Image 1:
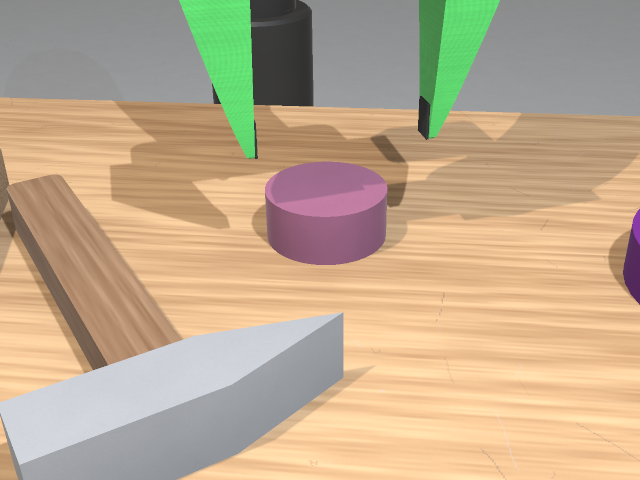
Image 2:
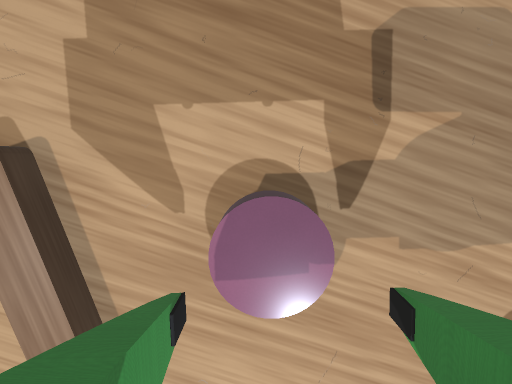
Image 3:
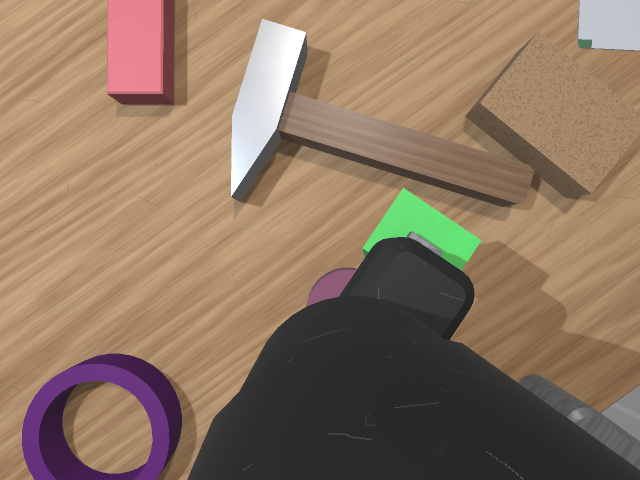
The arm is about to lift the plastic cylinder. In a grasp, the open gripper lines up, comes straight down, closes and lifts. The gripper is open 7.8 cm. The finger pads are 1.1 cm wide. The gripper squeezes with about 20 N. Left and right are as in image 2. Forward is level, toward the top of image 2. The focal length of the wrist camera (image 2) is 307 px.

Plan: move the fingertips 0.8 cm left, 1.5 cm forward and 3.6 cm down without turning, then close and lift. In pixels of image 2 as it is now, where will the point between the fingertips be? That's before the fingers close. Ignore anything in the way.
(264, 239)

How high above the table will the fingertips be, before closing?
1.6 cm

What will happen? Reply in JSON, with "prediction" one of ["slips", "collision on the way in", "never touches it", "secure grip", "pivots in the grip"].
{"prediction": "secure grip"}

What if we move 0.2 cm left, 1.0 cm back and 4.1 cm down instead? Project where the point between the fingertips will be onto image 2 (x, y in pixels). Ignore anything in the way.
(276, 284)

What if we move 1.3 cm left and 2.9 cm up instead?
(251, 349)
